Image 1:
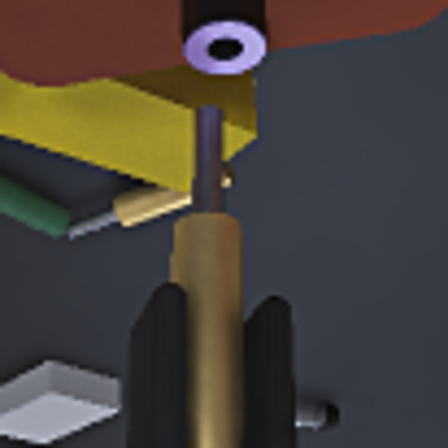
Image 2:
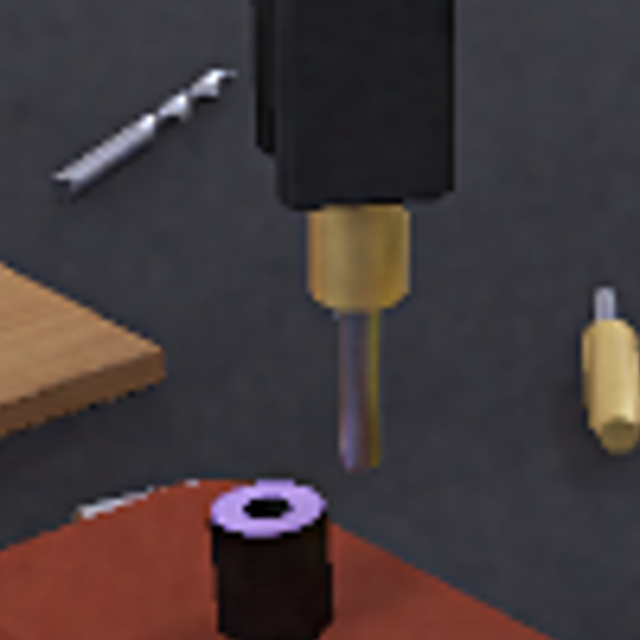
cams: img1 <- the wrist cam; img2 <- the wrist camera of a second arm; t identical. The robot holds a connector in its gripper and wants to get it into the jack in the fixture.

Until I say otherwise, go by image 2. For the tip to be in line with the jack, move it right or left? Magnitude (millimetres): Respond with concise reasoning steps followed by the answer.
Tip at (362, 464), jack at (267, 508)
Gap along the axis ≈ 3.0 mm
Pushed straight in, it lands at (364, 493)
Its miss has a component of 97.1 px right
Scale that way ≈ 10.63 px/mm
Offset = 97.1 / 10.63 = 9.1 mm
Final answer: left, 9.1 mm
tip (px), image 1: (208, 110)
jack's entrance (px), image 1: (225, 49)
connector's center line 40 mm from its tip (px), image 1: (208, 398)
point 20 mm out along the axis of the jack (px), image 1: (234, 180)
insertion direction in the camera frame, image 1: [-0.10, -0.90, 0.43]
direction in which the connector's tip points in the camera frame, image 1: [-0.04, -0.90, 0.42]
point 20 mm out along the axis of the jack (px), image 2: (252, 312)
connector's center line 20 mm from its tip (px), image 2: (358, 271)
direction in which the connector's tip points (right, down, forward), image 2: [-0.02, 0.89, 0.46]
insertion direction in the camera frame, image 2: [0.02, 0.90, 0.43]
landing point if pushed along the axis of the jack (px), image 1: (207, 92)
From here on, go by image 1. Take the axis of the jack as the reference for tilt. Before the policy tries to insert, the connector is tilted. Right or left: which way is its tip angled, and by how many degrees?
Right, 3 degrees
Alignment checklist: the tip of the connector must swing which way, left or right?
left
